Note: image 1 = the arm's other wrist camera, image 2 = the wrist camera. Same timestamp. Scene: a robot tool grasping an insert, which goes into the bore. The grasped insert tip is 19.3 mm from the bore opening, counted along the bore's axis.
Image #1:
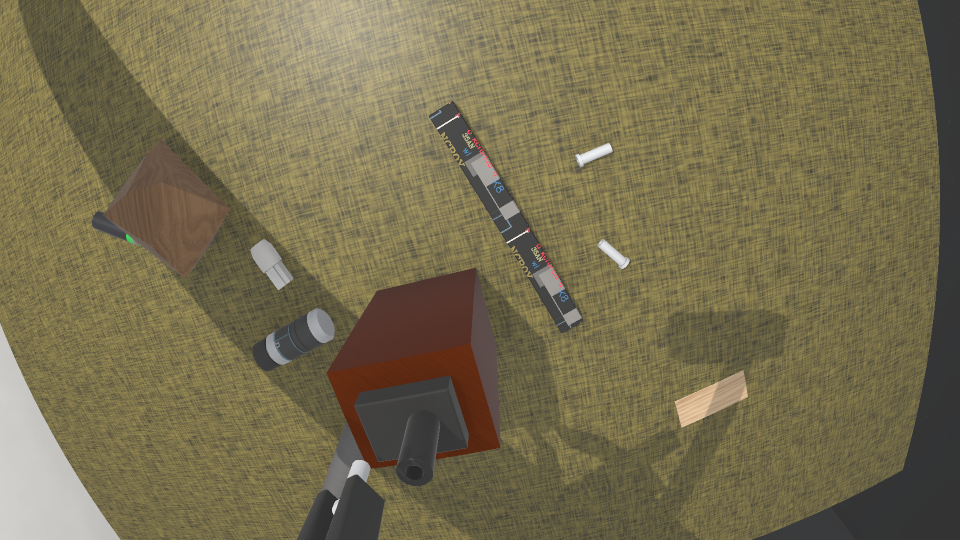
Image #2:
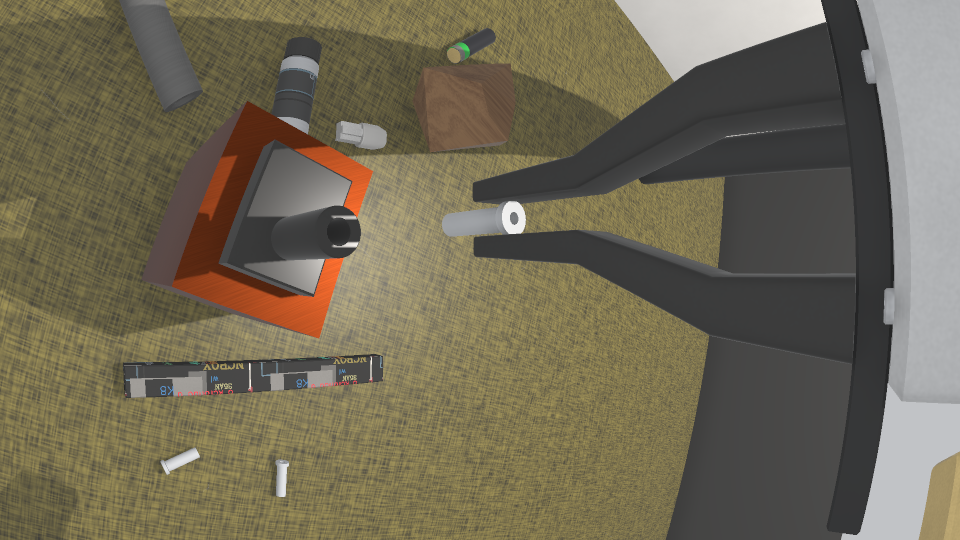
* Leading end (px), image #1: (361, 466)
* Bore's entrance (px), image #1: (414, 473)
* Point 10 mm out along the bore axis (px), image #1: (410, 490)
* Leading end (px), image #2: (450, 225)
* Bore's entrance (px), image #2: (339, 231)
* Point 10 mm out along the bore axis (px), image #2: (357, 229)
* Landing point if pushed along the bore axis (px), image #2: (407, 229)
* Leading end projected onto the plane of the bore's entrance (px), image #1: (372, 433)

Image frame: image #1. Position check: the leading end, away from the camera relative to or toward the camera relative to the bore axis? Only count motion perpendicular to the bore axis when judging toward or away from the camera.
Toward

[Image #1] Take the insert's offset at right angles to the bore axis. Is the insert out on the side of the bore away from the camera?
No

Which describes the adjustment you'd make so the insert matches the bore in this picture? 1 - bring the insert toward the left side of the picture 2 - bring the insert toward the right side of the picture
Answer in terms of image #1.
2

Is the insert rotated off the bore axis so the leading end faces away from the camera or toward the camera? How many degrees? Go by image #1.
0°
